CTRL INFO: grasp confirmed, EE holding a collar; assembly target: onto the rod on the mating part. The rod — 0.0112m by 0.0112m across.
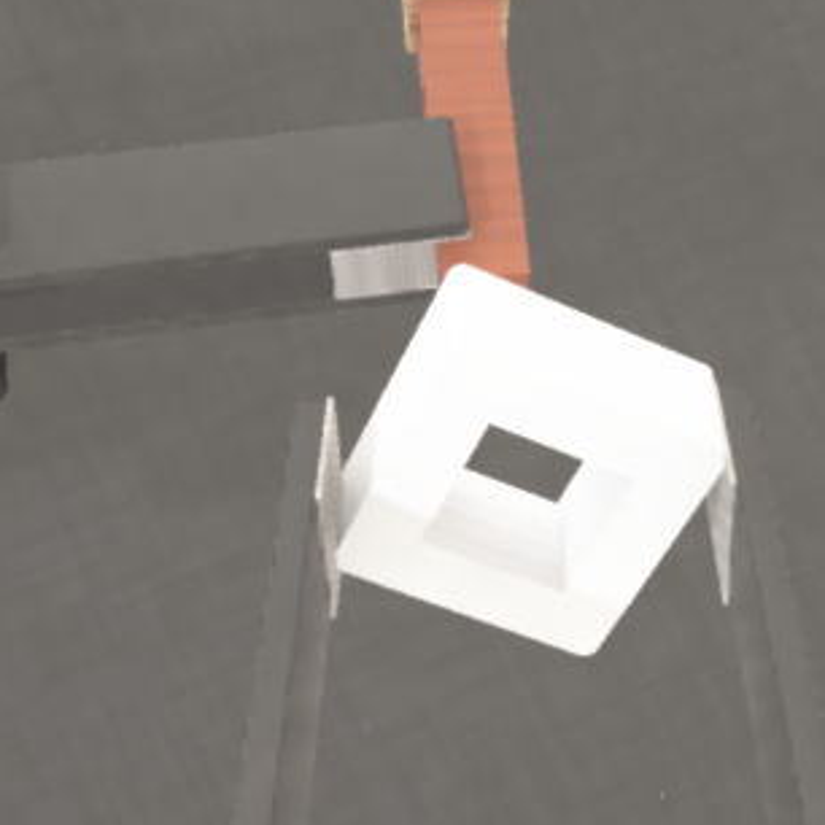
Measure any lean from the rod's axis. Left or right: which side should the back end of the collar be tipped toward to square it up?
Right
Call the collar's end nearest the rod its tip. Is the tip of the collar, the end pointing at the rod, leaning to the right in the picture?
Yes
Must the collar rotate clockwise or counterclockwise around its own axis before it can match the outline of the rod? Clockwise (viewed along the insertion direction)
Counterclockwise
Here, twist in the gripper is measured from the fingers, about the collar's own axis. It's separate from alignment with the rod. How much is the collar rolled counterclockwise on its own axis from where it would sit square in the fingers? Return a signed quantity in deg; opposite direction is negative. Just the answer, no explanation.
-28
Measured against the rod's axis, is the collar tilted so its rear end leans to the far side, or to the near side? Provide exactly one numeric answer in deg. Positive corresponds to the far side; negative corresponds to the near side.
-31
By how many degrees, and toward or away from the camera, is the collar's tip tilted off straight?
31 degrees, away from the camera.
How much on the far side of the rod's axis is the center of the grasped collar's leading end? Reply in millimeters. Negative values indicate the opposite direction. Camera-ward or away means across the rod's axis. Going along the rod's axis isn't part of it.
-18.1
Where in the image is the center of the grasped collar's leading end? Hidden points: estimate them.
x=524, y=424
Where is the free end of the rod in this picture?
x=484, y=296
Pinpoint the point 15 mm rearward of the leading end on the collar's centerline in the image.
x=526, y=505
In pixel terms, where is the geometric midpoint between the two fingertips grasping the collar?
x=524, y=450
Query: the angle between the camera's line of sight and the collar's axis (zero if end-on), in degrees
35 degrees
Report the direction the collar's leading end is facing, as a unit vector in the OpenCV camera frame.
[-0.03, -0.60, 0.80]
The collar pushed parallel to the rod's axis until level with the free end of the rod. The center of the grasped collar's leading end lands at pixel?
x=502, y=222
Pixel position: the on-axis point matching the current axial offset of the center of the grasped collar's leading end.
x=503, y=486
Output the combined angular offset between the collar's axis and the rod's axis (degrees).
31 degrees
